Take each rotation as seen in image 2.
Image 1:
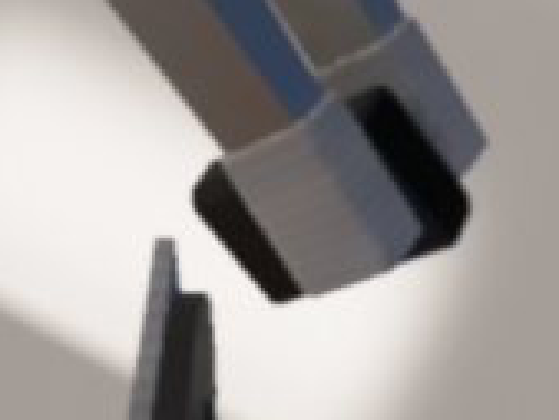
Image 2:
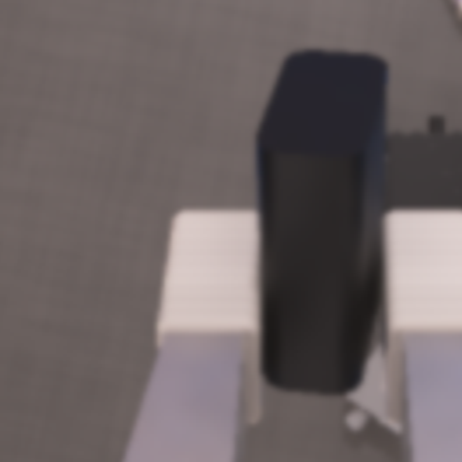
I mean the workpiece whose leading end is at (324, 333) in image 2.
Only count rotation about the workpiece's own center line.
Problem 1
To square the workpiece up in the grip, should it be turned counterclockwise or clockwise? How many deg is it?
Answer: Counterclockwise, 9 degrees
